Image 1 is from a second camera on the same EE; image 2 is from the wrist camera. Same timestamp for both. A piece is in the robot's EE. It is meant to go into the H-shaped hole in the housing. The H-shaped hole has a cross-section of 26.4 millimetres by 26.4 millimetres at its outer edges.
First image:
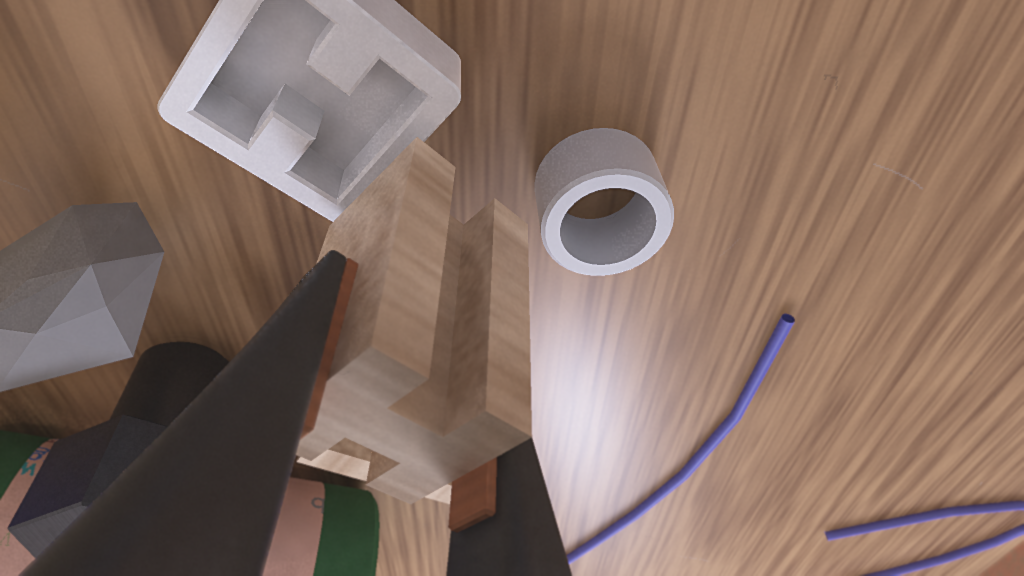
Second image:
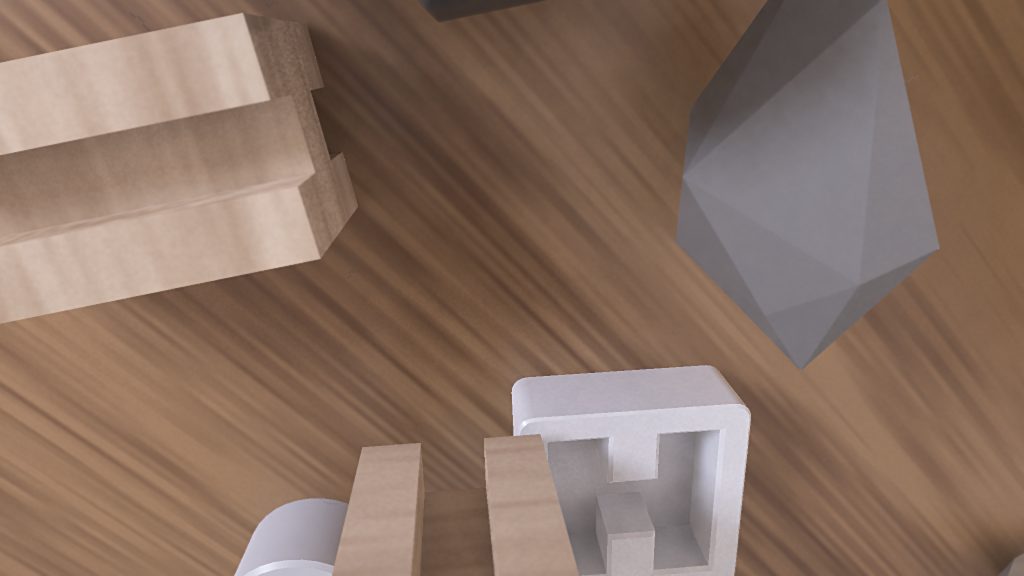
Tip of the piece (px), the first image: (428,224)
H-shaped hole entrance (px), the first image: (310,104)
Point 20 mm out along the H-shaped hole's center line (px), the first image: (284,173)
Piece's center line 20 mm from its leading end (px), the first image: (415,303)
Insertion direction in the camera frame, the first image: [-0.06, -0.68, 0.73]
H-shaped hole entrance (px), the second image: (633,509)
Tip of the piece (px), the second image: (457,515)
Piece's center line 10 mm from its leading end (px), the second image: (458,563)
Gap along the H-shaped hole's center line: 3.5 mm
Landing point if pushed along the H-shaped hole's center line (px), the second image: (457,499)
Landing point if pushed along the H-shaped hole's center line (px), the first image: (429,213)

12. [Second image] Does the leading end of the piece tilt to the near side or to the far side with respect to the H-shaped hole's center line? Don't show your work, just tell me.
Far side

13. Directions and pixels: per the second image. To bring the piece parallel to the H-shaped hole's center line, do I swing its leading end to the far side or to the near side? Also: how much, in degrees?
3° to the near side

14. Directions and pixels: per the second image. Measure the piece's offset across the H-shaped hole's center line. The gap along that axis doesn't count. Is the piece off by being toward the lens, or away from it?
Toward the lens, 7.6 mm.

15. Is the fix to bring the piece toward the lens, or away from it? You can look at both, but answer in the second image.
Away from the lens, 7.6 mm.

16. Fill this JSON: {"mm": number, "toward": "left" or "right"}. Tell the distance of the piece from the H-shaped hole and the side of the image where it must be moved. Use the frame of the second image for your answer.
{"mm": 26.7, "toward": "right"}

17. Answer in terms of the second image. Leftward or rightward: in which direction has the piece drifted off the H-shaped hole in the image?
Leftward

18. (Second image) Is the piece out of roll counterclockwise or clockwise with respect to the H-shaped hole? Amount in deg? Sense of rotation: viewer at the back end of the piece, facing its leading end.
1° clockwise

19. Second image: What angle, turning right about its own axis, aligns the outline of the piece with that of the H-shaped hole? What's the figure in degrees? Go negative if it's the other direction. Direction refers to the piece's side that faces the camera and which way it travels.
-1

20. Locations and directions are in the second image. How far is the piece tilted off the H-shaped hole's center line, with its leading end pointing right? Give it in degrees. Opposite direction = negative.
-2
